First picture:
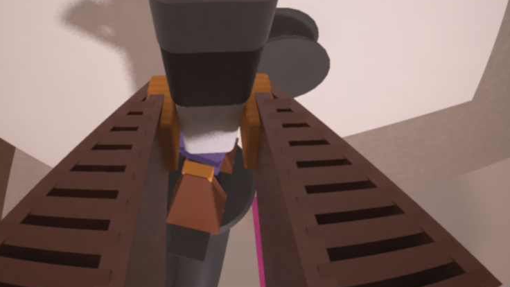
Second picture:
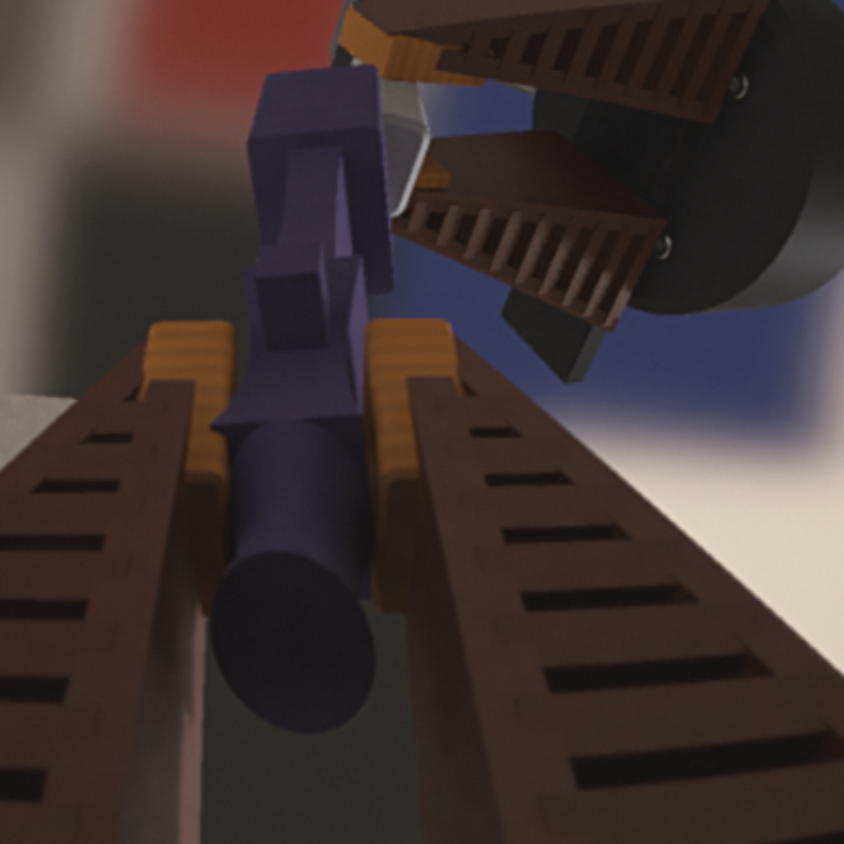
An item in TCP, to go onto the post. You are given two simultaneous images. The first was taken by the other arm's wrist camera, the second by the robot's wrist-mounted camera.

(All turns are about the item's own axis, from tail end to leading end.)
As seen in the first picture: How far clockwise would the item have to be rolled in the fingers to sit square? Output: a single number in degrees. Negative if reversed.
-6.7
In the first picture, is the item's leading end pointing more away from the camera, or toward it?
Toward
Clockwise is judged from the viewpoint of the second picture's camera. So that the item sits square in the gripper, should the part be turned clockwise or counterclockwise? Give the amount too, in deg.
6.7° clockwise
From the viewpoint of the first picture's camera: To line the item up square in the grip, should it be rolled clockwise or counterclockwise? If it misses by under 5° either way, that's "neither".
Counterclockwise
